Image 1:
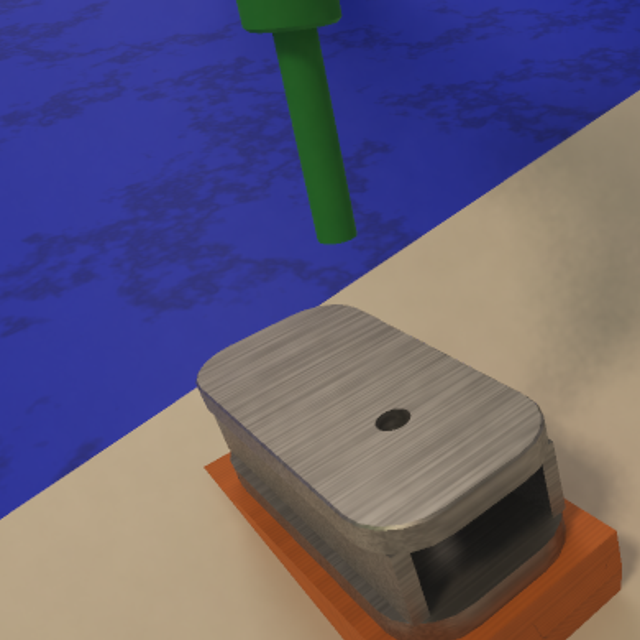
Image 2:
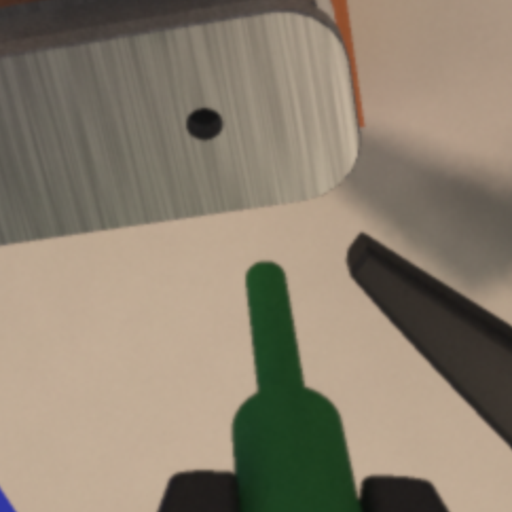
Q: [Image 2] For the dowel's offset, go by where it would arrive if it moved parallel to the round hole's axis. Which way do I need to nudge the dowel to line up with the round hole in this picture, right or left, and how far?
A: Left, 7 mm

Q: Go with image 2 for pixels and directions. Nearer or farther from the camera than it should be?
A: farther

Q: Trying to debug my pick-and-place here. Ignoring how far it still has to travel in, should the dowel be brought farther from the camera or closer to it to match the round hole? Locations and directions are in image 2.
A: Closer

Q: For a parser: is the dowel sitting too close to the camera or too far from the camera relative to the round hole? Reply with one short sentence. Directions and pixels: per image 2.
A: It is too far from the camera.

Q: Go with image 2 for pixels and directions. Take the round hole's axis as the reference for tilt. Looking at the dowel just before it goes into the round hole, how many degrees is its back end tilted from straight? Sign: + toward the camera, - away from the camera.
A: +5°

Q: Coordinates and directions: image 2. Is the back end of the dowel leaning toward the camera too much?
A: Yes
